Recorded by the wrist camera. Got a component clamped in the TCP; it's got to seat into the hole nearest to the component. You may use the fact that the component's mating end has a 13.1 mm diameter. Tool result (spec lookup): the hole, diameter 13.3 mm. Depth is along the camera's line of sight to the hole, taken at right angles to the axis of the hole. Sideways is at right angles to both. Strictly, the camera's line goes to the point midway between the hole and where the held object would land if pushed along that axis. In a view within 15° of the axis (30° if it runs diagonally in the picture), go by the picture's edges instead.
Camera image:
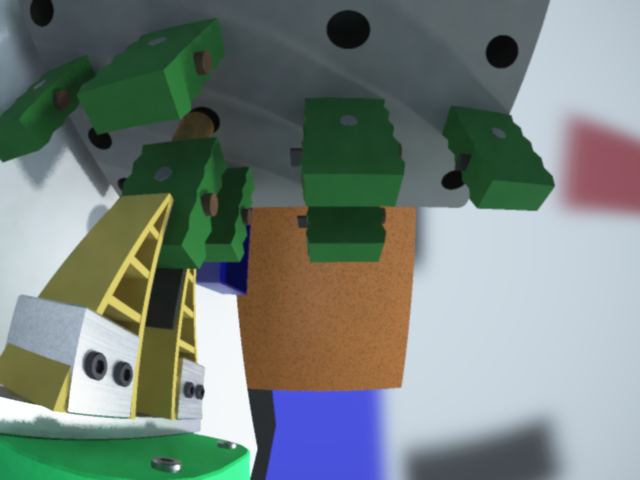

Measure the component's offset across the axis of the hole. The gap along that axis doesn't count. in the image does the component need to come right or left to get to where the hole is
right
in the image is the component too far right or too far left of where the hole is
too far left
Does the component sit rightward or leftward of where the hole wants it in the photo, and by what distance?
Leftward, 1 mm
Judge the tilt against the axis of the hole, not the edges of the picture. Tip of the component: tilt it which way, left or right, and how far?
2° to the right
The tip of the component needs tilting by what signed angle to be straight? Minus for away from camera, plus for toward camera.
-2°
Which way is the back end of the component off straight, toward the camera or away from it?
Away from the camera, by 2°.
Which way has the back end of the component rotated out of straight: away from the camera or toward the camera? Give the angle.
Away from the camera, 2°
